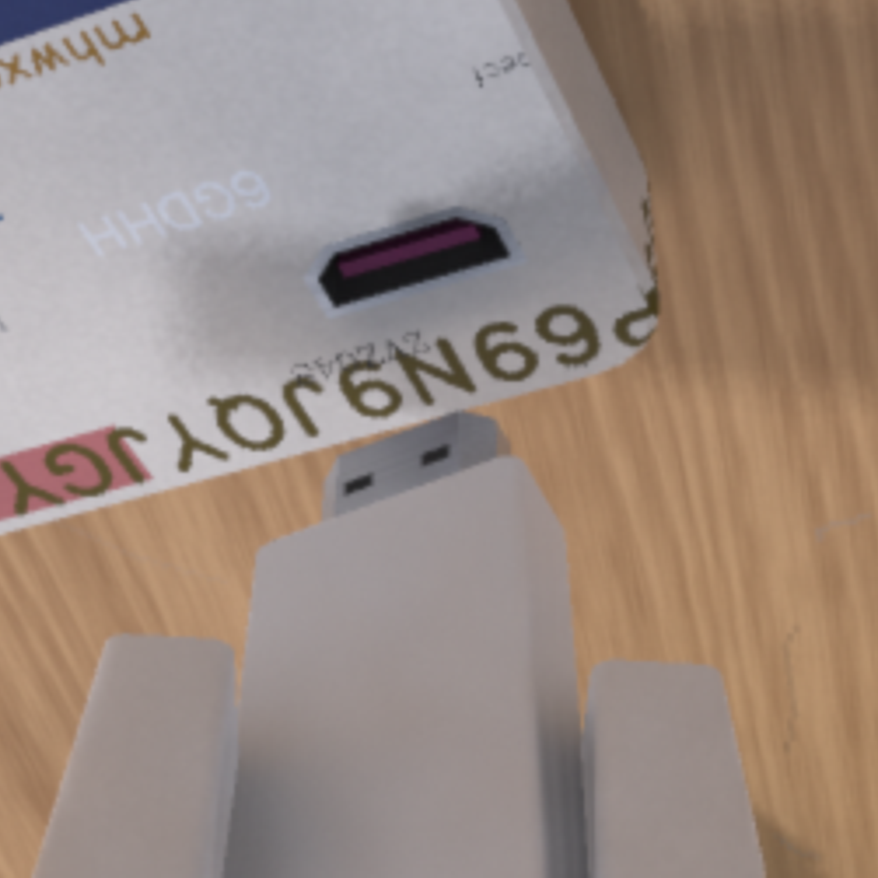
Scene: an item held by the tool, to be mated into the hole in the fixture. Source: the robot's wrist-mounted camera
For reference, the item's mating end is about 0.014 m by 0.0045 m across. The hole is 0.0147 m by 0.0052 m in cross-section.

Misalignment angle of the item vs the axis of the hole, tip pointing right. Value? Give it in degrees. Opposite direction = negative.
-1
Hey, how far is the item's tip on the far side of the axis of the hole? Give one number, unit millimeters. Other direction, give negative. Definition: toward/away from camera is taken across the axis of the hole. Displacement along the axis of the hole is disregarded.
9
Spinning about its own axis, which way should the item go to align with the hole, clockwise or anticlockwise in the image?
It should go clockwise.
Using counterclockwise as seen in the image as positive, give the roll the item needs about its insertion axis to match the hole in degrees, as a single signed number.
-3
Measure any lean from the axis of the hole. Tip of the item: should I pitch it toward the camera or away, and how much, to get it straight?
Toward, 8°
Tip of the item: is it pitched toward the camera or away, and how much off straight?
Away, 8°
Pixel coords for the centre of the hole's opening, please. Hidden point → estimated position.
[408, 258]
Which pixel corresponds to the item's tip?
[411, 452]
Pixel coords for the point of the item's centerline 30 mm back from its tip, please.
[404, 786]
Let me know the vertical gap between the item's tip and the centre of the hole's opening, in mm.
11 mm
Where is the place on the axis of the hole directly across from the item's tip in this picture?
[401, 364]
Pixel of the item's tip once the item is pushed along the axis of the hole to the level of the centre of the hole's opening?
[417, 345]
